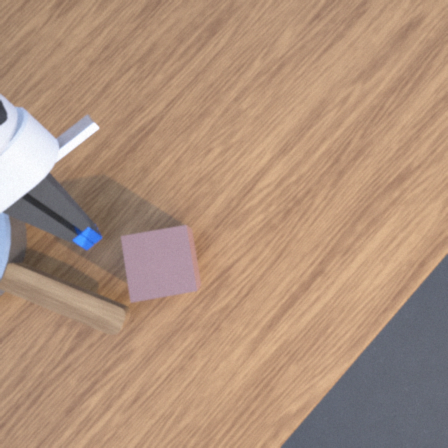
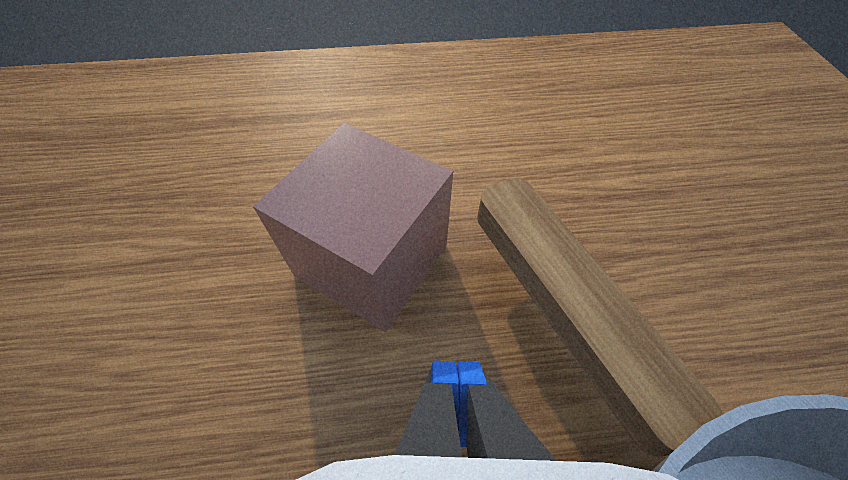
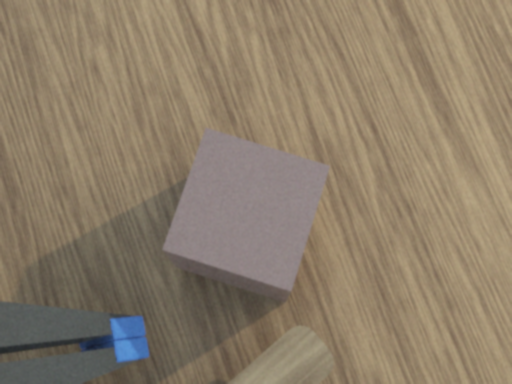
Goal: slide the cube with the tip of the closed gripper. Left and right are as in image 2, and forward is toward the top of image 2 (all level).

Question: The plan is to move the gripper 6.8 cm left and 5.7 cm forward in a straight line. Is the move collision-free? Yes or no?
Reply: No
